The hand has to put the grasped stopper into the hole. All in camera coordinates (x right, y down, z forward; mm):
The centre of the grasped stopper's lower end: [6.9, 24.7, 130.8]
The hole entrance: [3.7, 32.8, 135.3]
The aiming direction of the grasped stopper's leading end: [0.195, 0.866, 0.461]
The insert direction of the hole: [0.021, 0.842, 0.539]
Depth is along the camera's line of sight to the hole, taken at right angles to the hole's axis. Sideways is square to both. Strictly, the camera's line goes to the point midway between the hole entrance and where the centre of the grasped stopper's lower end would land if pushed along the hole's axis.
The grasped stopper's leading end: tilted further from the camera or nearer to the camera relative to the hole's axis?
Nearer

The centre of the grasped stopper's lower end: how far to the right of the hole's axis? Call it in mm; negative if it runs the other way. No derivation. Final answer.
3.4

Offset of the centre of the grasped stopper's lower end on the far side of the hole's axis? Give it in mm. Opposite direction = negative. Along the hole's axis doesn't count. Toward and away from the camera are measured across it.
0.6

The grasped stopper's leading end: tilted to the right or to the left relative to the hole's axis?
Right
